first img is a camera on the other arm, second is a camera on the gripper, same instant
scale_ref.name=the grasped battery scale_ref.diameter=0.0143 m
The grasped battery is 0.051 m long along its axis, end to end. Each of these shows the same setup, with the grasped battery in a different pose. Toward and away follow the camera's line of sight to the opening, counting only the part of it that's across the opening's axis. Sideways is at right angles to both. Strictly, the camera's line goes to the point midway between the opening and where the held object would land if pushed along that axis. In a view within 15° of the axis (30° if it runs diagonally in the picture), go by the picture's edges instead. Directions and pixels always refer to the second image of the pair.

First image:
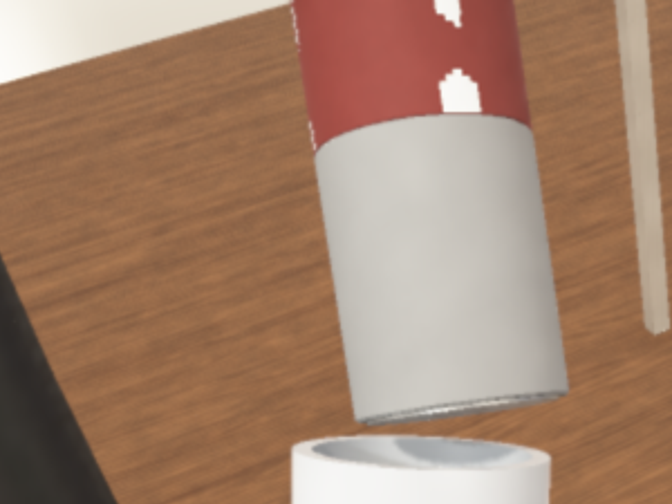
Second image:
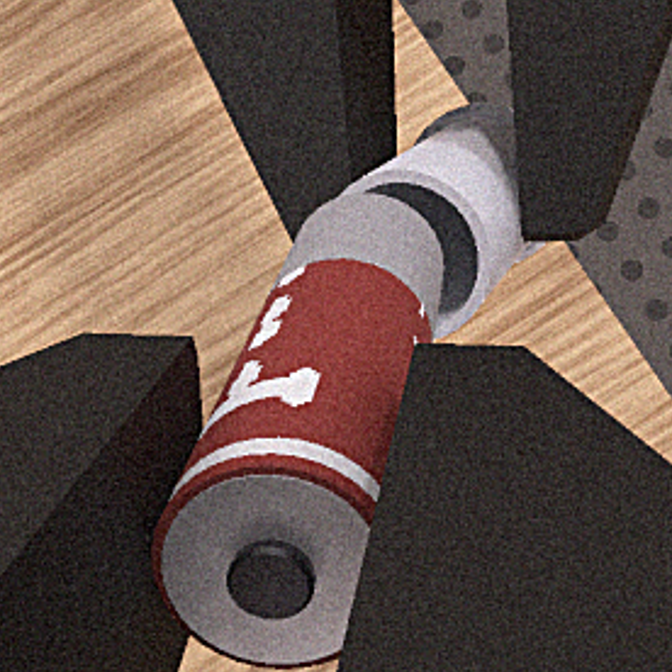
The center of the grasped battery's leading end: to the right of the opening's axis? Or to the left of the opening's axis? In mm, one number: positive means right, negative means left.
-3

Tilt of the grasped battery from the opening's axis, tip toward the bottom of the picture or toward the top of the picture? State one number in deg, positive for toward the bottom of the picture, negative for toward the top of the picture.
-6

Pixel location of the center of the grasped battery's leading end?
[368, 264]

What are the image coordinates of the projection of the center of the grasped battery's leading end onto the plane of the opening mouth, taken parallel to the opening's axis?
[377, 256]

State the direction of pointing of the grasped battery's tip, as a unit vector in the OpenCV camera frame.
[0.01, -0.39, 0.92]

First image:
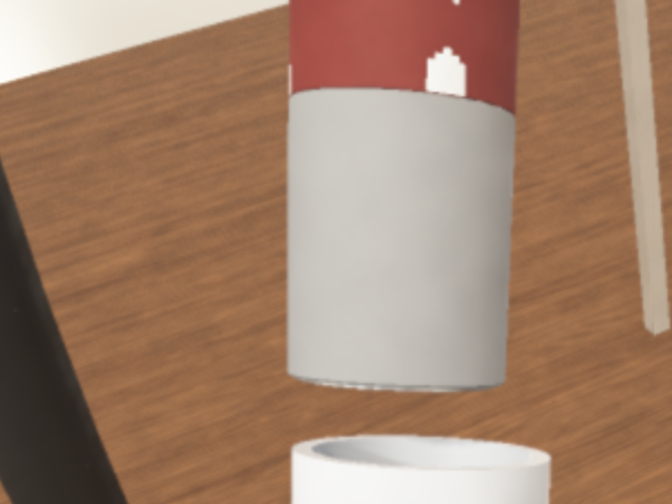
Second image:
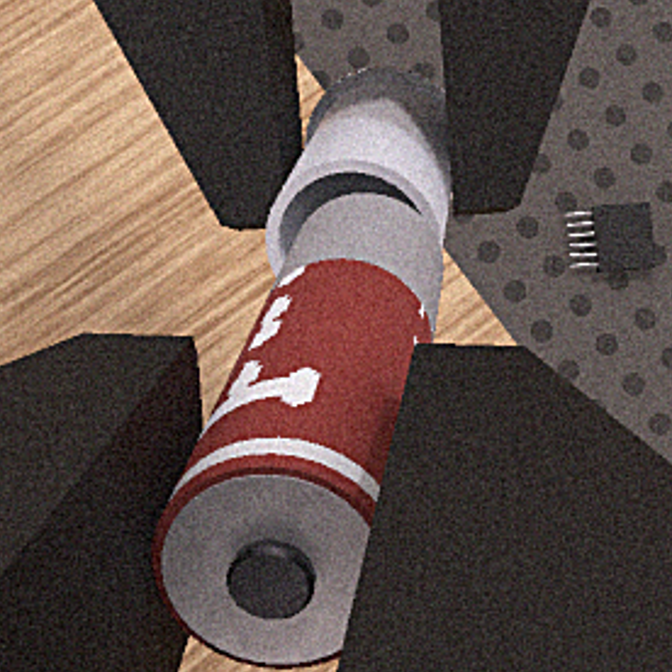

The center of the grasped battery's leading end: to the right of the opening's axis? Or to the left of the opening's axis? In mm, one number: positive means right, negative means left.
2

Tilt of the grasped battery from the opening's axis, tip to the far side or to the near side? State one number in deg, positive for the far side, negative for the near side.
0

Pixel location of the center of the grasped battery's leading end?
[368, 264]

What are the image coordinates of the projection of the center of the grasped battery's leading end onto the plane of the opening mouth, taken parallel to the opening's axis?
[373, 247]

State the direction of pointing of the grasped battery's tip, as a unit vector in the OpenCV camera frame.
[0.01, -0.39, 0.92]

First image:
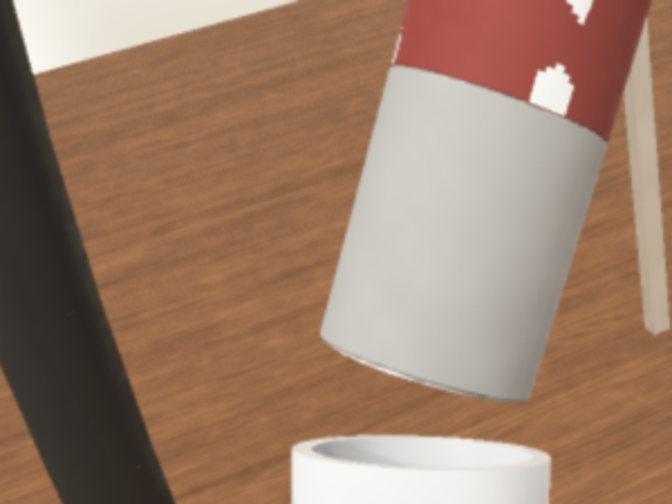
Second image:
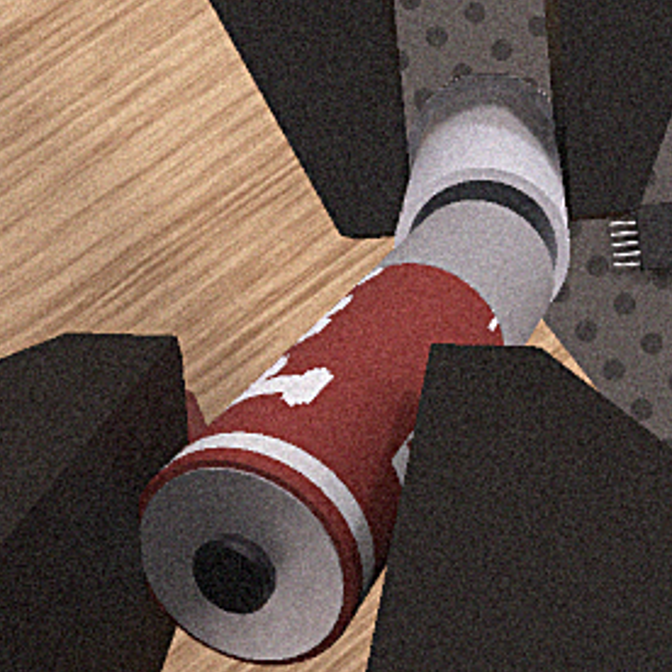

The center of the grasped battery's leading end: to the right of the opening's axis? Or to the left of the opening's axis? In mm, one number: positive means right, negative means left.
0

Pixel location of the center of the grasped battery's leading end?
[480, 272]

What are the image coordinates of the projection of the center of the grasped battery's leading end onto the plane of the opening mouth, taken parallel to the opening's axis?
[482, 252]

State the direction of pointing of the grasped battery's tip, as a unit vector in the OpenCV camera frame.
[0.26, -0.37, 0.89]

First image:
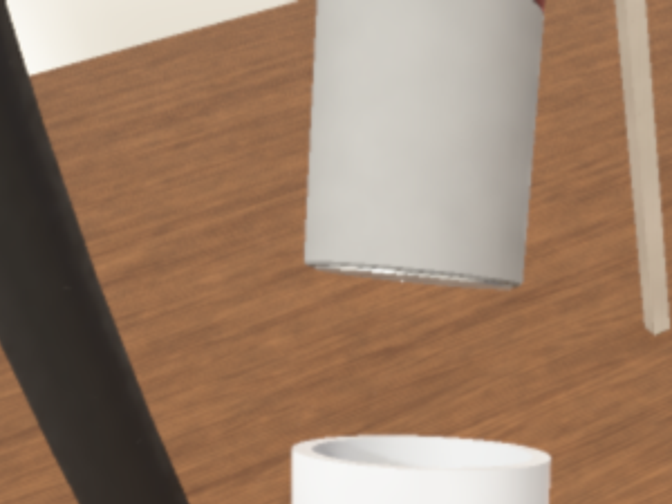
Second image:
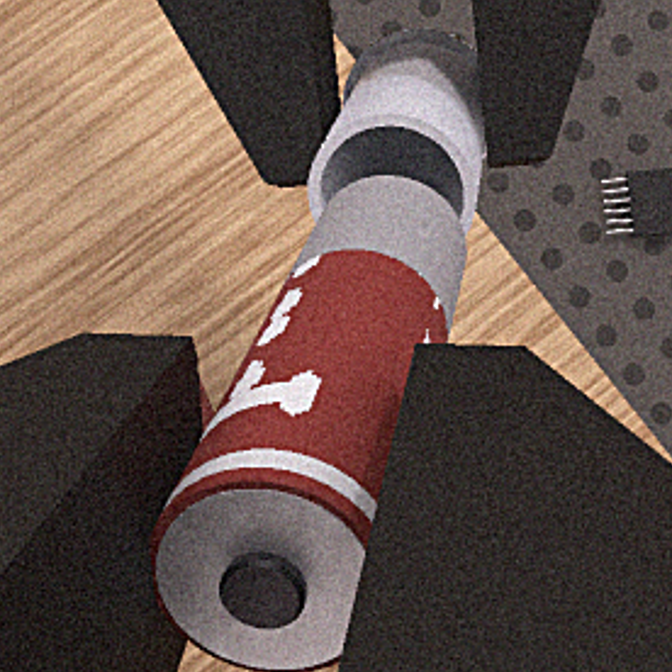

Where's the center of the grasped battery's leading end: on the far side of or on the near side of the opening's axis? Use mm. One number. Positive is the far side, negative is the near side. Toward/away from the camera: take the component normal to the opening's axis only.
1

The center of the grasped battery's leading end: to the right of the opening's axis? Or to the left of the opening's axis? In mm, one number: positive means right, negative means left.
1

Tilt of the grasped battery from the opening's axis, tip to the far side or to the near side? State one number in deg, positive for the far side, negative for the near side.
-2

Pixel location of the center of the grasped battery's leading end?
[391, 246]

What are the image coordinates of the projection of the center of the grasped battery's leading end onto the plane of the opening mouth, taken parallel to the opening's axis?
[403, 206]

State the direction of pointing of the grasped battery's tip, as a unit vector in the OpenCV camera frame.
[0.06, -0.44, 0.90]

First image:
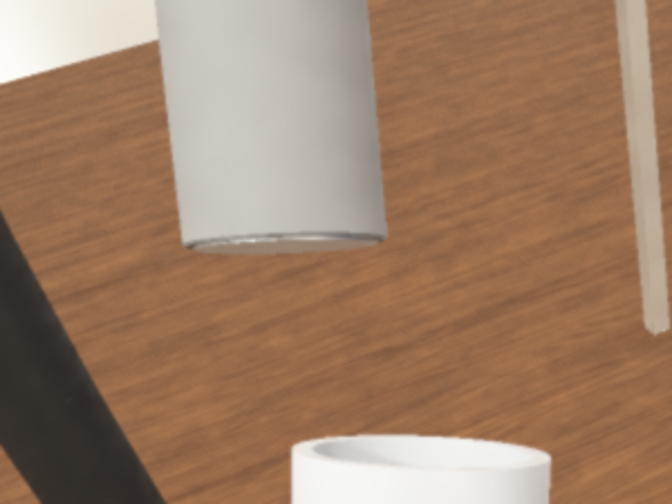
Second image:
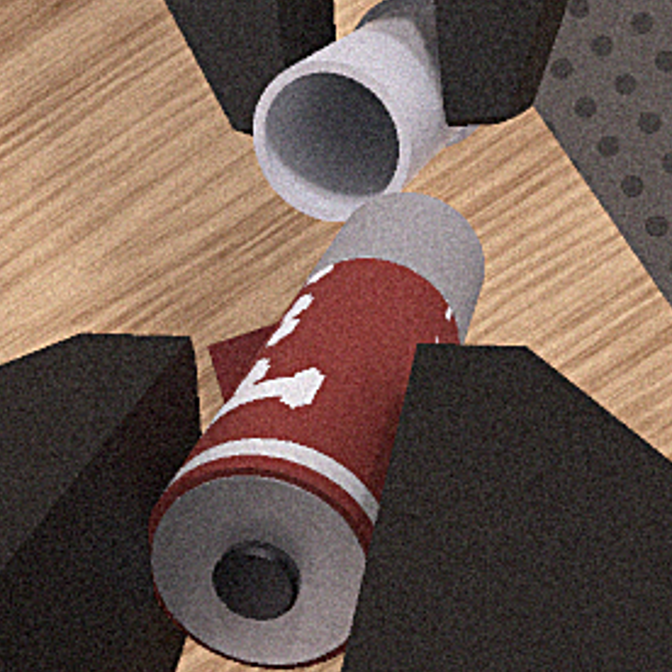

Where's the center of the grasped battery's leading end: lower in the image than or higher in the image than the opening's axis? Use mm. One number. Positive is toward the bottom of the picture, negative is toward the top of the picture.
7

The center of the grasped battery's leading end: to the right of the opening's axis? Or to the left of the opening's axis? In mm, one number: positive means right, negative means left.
12

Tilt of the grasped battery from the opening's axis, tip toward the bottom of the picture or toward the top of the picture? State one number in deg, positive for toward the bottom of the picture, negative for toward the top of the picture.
0

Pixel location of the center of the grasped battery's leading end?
[410, 263]

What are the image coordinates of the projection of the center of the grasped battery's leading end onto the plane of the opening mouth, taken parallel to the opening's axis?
[445, 218]

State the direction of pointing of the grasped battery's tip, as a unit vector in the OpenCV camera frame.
[0.10, -0.40, 0.91]

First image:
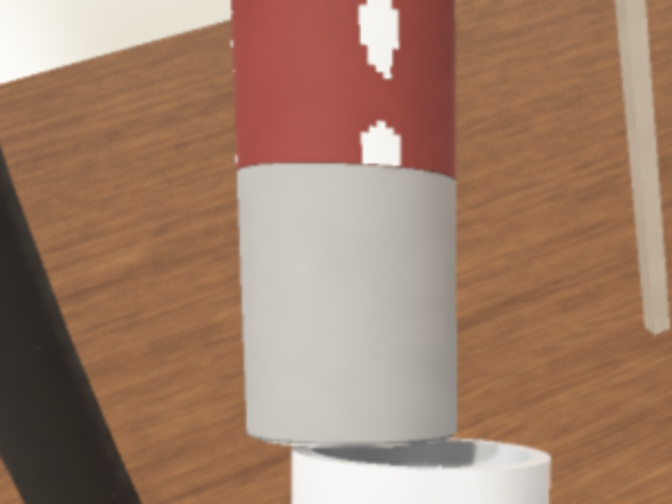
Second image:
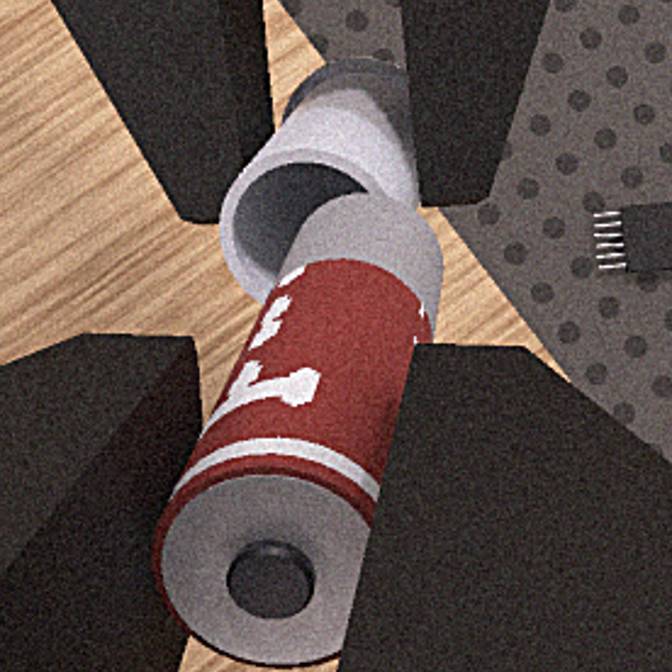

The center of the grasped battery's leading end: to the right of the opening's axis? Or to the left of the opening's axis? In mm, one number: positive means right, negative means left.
6

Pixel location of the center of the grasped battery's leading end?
[368, 264]

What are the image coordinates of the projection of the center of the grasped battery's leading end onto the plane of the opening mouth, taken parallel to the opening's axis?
[369, 262]

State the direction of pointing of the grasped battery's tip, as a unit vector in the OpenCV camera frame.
[0.01, -0.39, 0.92]
